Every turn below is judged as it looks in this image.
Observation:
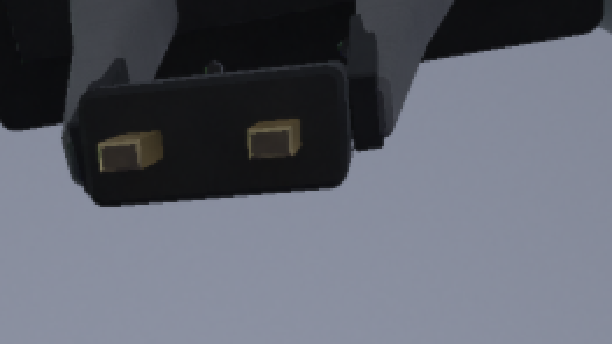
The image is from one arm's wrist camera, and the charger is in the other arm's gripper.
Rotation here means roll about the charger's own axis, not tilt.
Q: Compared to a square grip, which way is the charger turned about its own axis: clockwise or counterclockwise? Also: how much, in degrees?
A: clockwise, 4°
